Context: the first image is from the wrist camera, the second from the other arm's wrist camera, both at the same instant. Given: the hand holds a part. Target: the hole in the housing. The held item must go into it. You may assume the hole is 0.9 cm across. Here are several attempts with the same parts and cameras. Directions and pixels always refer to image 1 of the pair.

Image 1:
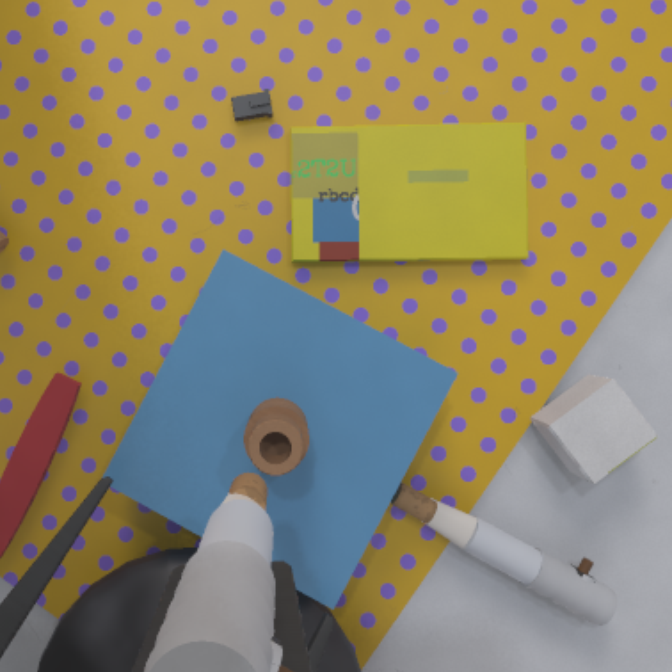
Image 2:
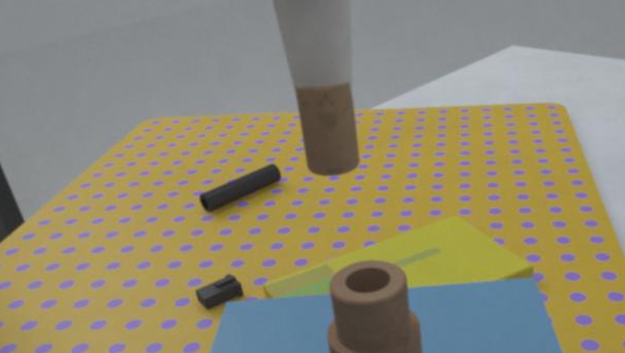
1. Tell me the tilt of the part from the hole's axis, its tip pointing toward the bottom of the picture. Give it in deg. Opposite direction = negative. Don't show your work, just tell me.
0.0

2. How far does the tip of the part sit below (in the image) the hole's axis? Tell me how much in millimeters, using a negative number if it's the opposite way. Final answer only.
4.3

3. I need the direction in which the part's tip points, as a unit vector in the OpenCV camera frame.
[0.03, 0.03, 1.00]

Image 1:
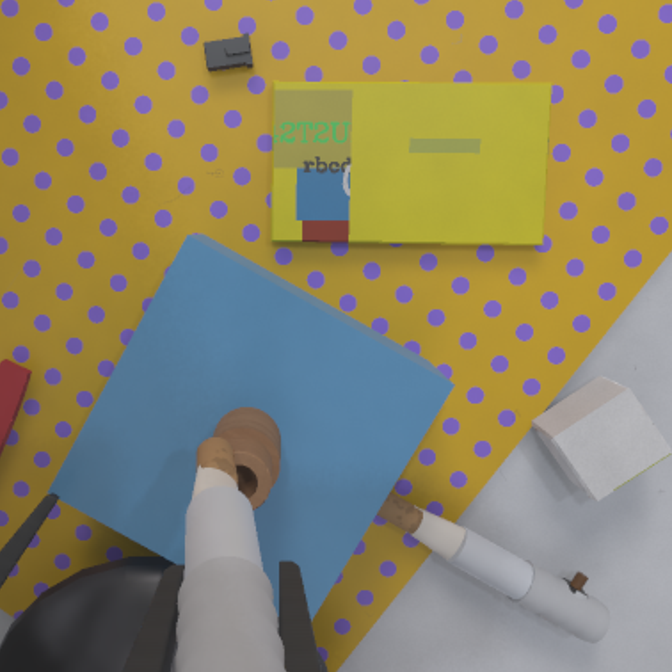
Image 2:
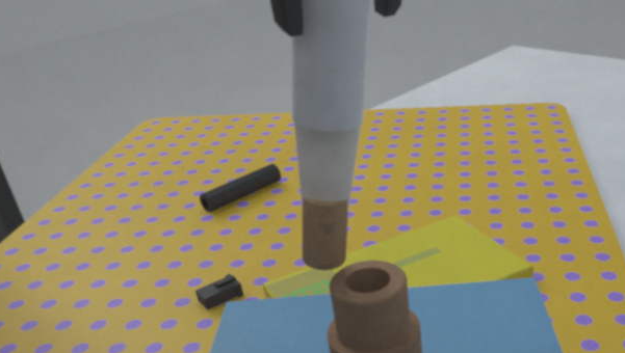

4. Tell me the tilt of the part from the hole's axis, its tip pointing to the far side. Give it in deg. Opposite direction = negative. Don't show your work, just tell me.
-2.0

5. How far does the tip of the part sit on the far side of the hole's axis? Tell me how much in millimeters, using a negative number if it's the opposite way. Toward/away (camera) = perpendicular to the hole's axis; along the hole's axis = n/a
-6.5

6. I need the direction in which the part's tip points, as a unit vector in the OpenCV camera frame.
[-0.10, -0.17, 0.98]

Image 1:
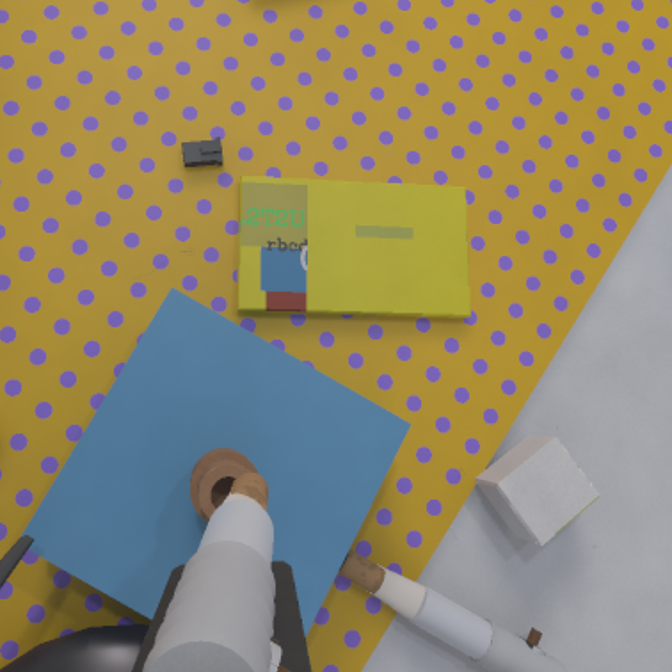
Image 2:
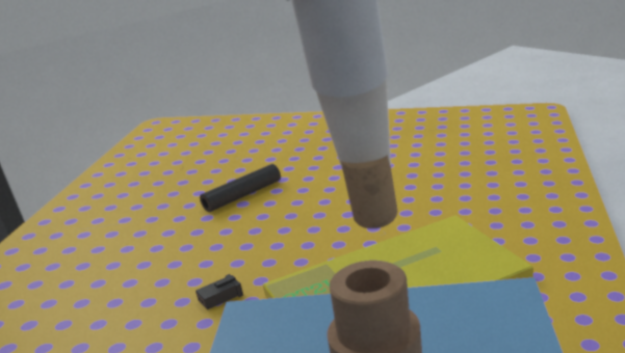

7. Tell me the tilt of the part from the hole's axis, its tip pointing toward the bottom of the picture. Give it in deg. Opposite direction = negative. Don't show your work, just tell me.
-8.2

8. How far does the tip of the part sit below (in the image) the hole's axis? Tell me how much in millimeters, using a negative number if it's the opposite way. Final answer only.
-2.5

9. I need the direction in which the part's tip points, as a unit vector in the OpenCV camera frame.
[0.04, 0.03, 1.00]

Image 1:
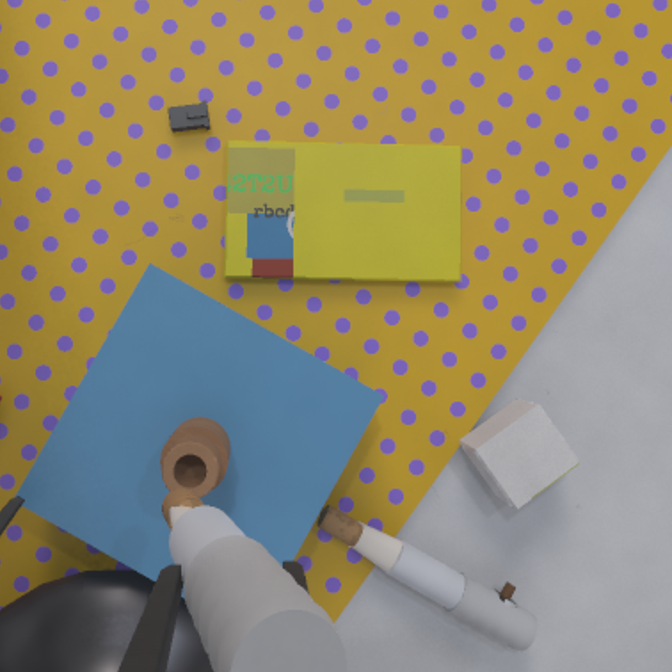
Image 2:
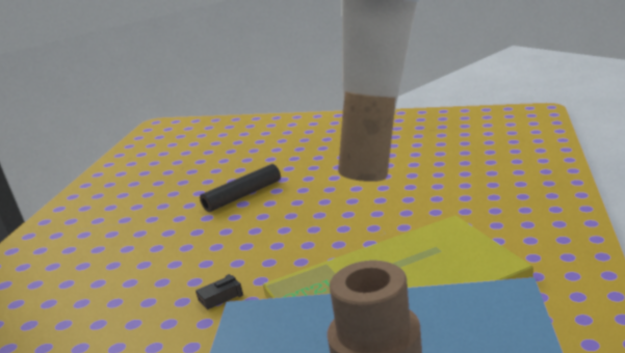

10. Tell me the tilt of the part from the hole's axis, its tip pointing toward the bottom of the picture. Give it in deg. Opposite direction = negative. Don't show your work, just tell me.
3.1

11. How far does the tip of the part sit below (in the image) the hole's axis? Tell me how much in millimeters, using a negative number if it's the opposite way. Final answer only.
2.7

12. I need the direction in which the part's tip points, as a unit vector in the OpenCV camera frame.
[-0.27, 0.09, 0.96]

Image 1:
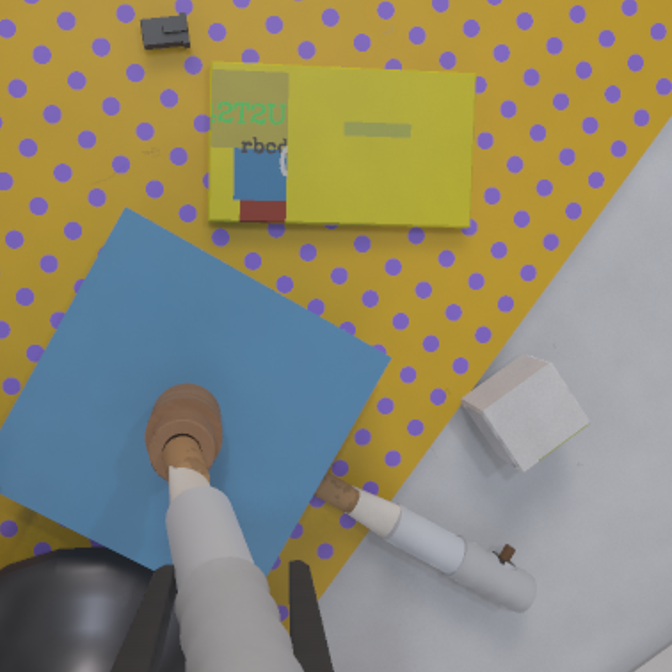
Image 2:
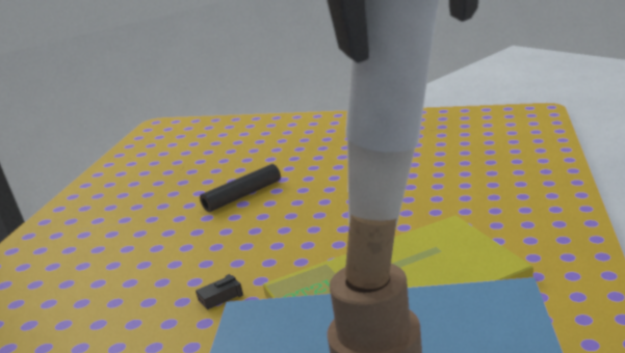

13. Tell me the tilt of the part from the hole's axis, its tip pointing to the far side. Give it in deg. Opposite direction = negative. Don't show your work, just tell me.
-5.3

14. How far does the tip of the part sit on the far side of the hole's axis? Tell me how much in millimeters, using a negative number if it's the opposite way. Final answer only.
0.0

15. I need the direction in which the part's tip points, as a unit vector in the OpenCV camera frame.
[-0.24, -0.18, 0.96]

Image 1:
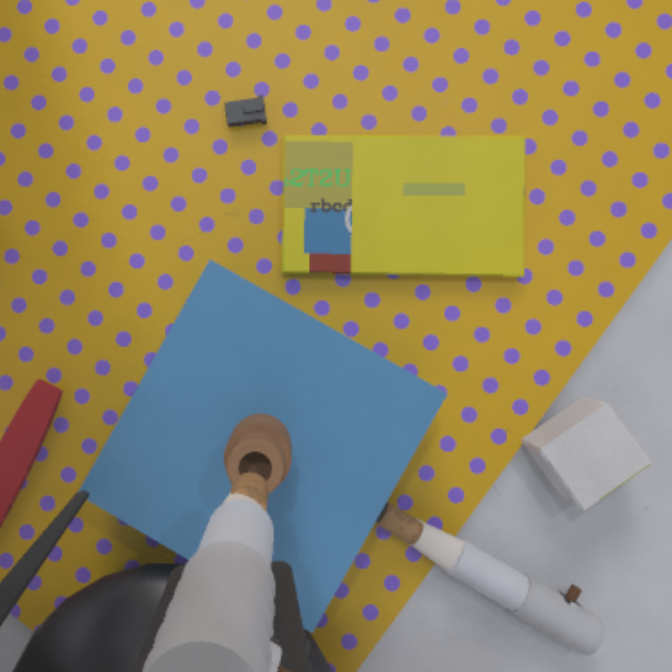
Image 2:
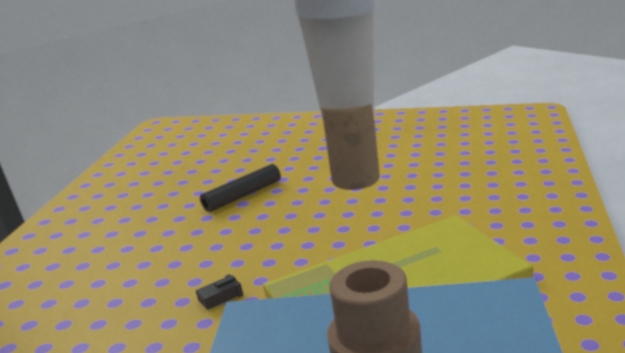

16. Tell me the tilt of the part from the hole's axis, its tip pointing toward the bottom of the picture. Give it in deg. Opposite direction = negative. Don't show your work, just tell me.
0.0

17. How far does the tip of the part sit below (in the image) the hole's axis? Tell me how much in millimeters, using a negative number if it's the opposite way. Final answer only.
0.0

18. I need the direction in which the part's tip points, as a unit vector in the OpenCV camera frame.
[0.04, 0.03, 1.00]
